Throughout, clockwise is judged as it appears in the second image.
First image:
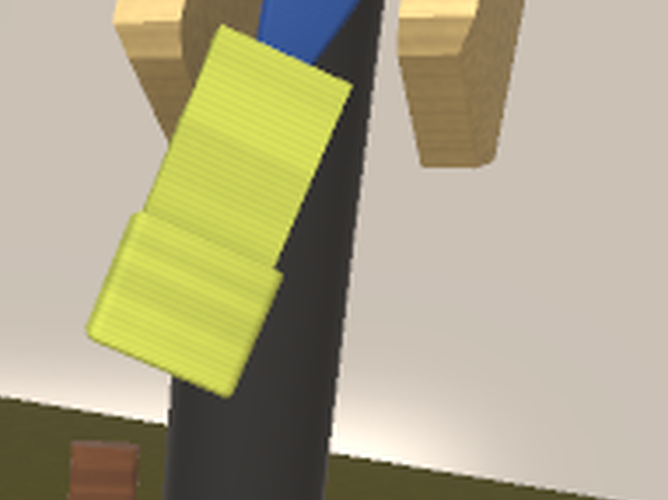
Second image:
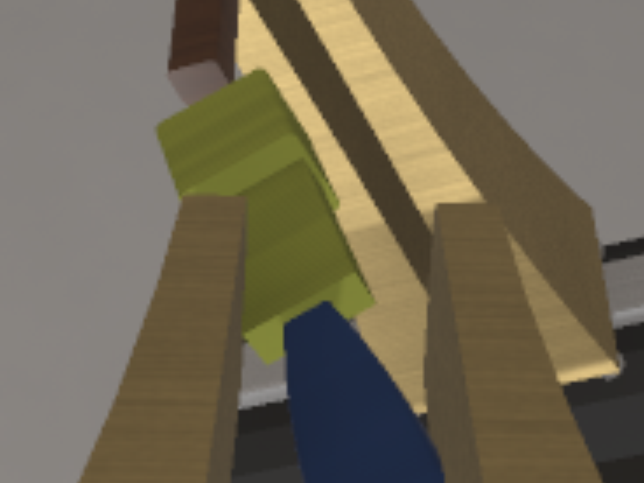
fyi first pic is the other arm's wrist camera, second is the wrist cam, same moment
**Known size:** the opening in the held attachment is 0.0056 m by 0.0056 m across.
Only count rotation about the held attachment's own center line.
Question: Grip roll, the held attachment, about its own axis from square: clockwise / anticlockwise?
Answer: Anticlockwise

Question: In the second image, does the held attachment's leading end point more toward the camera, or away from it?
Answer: Away
